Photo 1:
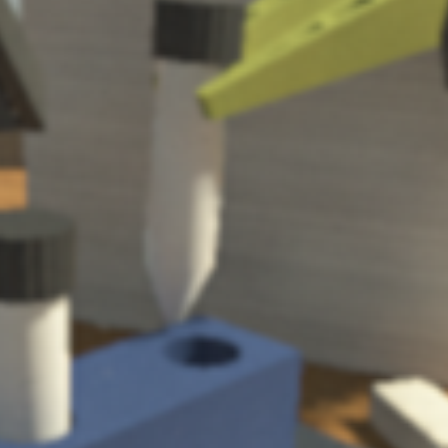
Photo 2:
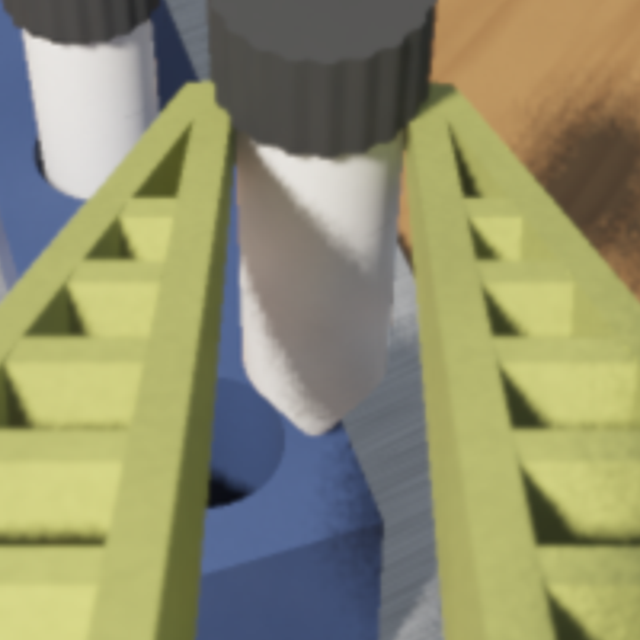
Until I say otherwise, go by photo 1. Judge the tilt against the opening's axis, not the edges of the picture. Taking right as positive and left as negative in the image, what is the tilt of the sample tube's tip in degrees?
-3°

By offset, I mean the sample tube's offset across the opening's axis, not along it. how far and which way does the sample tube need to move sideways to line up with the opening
5 mm right

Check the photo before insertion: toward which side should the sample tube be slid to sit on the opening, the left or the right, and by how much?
The right, 5 mm

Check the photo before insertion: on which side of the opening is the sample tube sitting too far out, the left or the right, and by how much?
The left, 5 mm

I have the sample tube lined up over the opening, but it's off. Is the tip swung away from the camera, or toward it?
Toward the camera.

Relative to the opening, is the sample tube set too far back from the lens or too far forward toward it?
Too far back from the lens, 9 mm.
